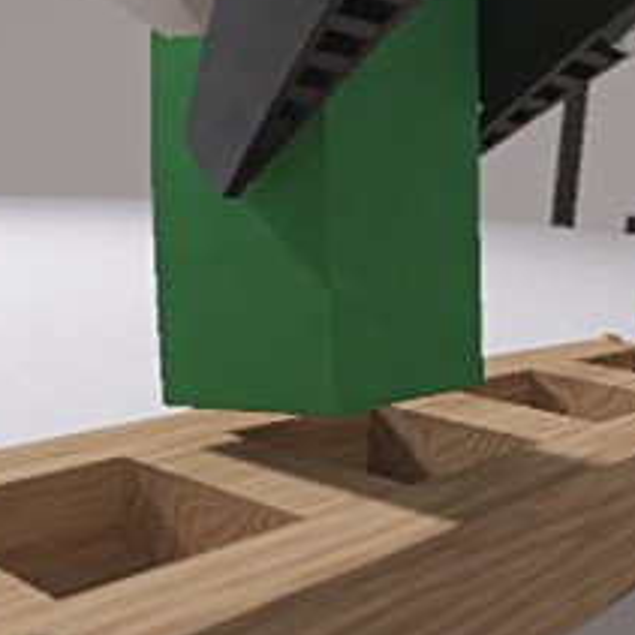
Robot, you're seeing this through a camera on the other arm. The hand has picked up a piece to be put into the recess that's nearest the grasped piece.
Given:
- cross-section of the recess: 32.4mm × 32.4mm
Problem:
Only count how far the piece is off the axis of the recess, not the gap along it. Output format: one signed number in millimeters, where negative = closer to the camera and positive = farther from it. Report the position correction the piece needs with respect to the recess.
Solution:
5.5
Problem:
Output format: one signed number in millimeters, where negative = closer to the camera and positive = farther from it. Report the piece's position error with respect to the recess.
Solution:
-5.5
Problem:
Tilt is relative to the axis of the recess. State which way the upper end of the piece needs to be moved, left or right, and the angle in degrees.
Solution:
Right, 6.2 degrees
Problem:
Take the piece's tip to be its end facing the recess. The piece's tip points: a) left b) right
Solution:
b
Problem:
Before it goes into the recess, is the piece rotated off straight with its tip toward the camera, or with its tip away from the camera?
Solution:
It's rotated with its tip toward the camera.
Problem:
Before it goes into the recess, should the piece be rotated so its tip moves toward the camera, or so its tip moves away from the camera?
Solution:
It should be rotated so its tip moves away from the camera.
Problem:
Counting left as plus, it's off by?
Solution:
9.0 mm
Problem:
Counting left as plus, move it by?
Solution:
-9.0 mm
